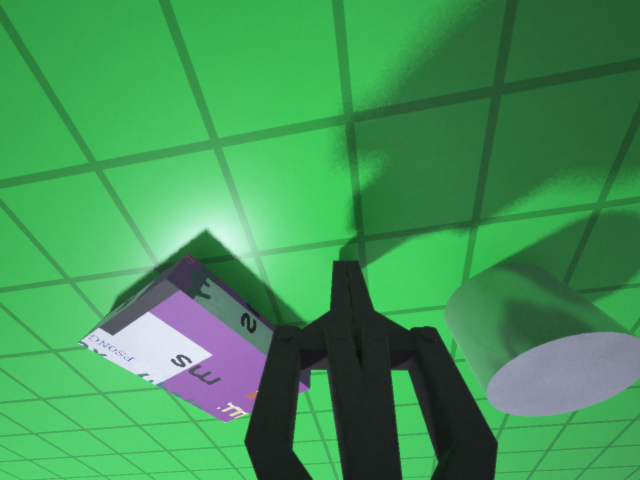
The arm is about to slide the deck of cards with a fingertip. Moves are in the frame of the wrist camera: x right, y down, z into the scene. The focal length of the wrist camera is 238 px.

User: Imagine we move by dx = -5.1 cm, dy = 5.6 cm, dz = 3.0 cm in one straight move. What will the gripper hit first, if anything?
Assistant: The deck of cards
